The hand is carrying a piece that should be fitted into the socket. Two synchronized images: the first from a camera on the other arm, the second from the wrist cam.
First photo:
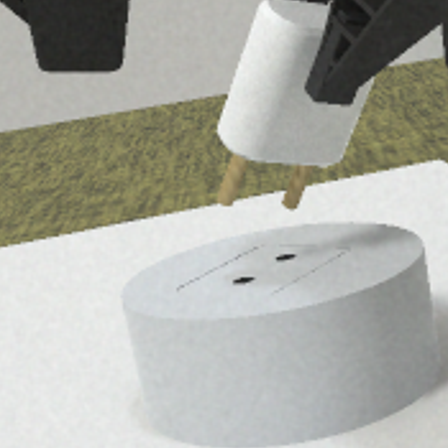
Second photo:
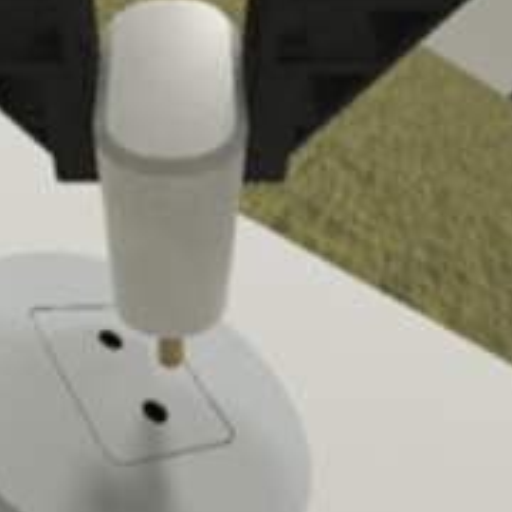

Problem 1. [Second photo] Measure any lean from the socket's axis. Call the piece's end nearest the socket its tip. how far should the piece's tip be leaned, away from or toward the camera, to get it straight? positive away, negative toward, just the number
-28°
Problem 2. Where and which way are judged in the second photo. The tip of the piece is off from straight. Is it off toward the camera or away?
away
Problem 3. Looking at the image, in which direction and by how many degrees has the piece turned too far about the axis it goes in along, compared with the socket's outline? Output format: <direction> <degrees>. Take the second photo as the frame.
clockwise 29
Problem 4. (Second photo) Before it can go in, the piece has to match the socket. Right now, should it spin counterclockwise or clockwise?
counterclockwise
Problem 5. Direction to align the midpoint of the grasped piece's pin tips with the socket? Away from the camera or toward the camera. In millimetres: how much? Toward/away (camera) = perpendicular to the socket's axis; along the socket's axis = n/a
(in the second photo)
away, 1 mm
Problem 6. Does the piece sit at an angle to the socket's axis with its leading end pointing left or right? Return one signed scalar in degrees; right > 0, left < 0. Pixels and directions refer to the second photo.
17
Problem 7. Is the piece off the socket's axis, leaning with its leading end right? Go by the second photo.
yes
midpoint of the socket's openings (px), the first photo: [264, 268]
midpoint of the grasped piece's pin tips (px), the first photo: [257, 204]
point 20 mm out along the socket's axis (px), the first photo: [251, 194]
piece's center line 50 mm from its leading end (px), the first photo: [322, 30]
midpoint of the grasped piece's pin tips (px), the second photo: [170, 314]
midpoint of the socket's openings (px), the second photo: [131, 374]
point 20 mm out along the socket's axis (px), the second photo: [177, 300]
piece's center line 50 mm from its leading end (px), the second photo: [170, 93]
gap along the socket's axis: 17 mm
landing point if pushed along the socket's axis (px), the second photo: [131, 377]
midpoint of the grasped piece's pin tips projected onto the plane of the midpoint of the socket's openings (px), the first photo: [268, 267]
